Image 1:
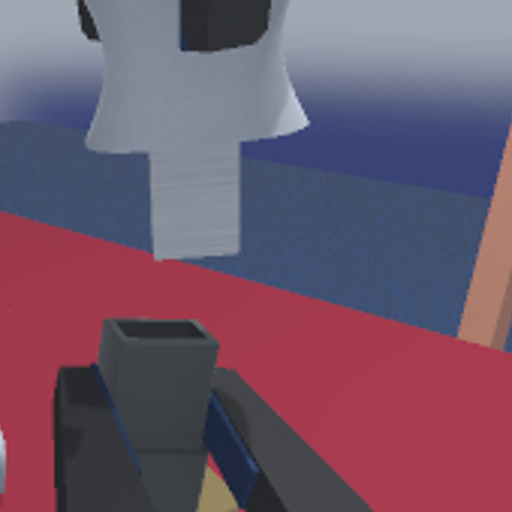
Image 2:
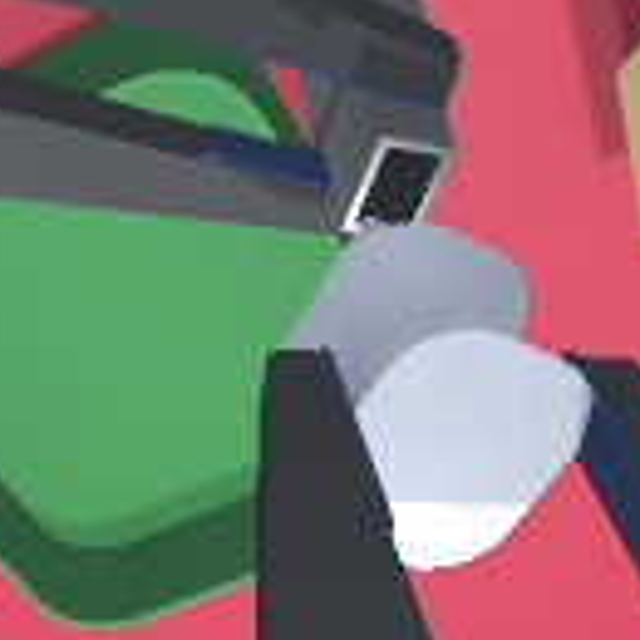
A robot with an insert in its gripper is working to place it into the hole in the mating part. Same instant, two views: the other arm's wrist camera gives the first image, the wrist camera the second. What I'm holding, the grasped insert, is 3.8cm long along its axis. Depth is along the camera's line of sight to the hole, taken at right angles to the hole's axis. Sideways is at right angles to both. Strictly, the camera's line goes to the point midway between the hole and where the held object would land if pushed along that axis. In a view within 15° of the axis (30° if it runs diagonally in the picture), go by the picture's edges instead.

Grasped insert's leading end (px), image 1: (194, 251)
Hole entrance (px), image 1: (160, 329)
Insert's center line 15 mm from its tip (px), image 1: (192, 146)
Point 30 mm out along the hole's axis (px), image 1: (192, 135)
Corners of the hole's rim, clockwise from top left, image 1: (114, 320), (192, 321), (208, 338), (127, 337)
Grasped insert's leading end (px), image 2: (362, 260)
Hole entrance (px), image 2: (397, 190)
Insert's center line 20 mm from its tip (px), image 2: (403, 353)
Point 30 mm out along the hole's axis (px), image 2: (439, 353)
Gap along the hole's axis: 14.9 mm
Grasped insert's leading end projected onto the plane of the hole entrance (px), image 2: (345, 184)
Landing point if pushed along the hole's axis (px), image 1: (177, 346)
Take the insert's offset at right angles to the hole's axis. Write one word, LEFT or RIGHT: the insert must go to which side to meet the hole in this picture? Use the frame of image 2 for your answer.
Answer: RIGHT
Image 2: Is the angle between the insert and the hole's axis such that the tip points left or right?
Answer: Left
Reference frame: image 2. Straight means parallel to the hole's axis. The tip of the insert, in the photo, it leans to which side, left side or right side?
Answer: left
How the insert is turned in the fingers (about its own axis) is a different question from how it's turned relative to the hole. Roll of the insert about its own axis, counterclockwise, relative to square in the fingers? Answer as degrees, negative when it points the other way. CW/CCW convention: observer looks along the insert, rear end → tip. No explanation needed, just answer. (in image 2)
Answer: -24
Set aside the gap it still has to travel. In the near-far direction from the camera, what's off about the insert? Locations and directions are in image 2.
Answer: It's too near the camera.
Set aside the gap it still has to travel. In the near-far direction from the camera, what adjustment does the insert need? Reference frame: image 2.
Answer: Move it farther from the camera.
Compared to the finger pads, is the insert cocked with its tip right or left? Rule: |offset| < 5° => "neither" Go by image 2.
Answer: neither
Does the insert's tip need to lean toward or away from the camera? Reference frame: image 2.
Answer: It needs to lean toward the camera.
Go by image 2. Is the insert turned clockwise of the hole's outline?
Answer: Yes.
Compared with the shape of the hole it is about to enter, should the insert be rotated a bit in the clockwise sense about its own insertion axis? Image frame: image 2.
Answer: No
